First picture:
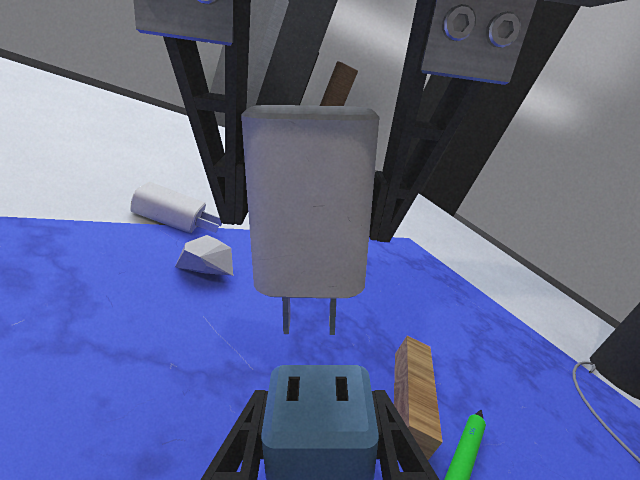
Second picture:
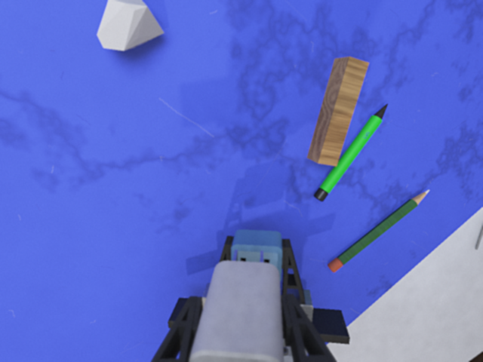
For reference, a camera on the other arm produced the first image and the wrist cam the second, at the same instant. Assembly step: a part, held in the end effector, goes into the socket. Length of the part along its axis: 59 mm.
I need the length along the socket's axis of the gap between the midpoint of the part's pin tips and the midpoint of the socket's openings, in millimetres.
9.2 mm
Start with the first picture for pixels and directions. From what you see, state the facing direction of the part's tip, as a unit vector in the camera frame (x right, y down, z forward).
[-0.02, 0.90, 0.43]
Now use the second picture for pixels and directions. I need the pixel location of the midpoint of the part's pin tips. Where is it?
(249, 255)
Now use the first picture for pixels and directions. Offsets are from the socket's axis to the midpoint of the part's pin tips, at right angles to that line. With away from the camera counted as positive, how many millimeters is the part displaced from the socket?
12.9 mm
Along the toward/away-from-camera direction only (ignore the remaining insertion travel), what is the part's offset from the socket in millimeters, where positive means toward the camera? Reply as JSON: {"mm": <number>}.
{"mm": -12.9}
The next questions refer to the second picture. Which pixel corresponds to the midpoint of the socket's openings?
(254, 264)
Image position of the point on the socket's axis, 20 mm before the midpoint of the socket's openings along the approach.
(252, 291)
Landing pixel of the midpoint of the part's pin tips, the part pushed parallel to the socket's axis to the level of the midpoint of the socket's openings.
(250, 244)
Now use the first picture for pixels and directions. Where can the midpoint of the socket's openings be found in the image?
(317, 388)
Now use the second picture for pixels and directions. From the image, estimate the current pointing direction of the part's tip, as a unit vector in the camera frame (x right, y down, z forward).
[0.09, -0.37, 0.93]
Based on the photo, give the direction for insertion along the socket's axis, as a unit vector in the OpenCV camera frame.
[0.11, -0.37, 0.92]
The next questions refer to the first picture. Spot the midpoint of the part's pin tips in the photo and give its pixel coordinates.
(309, 328)
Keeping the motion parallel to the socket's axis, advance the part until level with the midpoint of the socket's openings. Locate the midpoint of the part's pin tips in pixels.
(309, 352)
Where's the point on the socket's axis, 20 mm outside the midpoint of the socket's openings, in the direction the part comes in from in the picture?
(317, 327)
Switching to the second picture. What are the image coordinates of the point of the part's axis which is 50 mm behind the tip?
(238, 349)
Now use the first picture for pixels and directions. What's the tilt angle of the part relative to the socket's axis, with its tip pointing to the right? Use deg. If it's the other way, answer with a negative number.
-1
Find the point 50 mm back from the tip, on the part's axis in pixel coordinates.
(310, 150)
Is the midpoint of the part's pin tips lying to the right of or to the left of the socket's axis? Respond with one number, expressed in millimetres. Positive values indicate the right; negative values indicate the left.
-2.0
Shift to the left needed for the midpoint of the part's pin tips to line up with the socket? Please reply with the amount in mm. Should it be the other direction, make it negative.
-2.0
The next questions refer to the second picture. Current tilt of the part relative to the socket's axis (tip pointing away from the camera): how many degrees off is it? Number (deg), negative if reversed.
0
